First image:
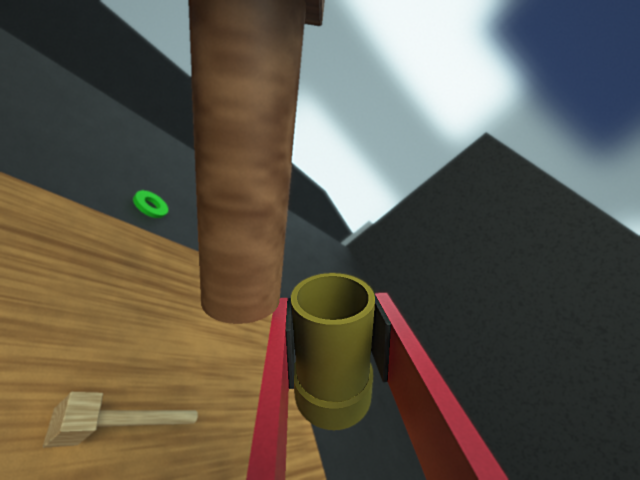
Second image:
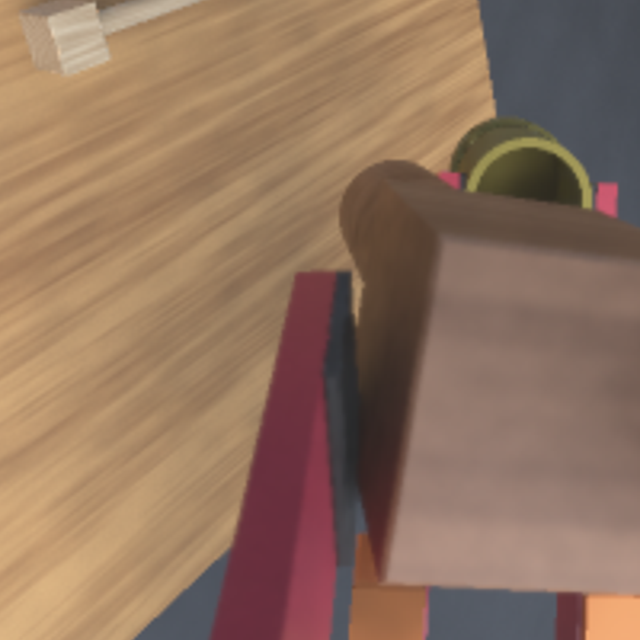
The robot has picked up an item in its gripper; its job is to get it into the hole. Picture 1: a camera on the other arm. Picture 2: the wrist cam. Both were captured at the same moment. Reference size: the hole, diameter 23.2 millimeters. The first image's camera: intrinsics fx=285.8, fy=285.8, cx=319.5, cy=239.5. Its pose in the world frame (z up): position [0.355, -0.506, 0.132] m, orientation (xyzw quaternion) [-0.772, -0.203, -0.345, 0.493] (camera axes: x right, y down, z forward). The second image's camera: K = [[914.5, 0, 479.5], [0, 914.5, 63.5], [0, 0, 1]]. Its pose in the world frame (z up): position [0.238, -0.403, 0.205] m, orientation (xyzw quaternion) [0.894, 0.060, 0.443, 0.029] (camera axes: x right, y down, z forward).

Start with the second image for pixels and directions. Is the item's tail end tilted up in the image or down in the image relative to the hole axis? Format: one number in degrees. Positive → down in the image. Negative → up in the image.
-1
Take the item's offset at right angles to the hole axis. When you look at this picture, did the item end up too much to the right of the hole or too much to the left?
left
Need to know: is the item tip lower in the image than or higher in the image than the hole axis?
Lower
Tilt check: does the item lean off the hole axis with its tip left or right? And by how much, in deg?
9 deg left
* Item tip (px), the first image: [241, 298]
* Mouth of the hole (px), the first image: [332, 295]
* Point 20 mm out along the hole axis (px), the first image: [332, 240]
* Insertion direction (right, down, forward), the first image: [0.02, 0.90, 0.43]
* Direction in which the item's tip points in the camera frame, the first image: [-0.13, 0.91, 0.40]
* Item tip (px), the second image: [394, 214]
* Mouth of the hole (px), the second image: [528, 201]
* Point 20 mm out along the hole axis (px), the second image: [542, 218]
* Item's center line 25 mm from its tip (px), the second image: [414, 237]
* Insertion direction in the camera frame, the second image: [-0.07, -0.01, 1.00]
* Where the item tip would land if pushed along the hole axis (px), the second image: [395, 211]
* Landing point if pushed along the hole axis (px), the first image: [243, 309]
